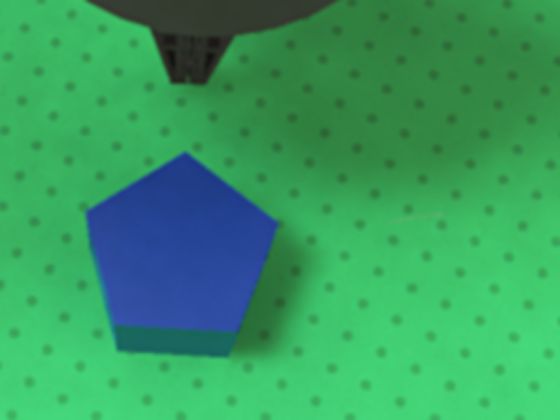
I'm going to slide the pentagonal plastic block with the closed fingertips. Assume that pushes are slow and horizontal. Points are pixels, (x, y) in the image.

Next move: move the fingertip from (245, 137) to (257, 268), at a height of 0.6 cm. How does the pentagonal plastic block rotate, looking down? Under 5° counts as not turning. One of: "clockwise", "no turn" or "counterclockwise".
clockwise
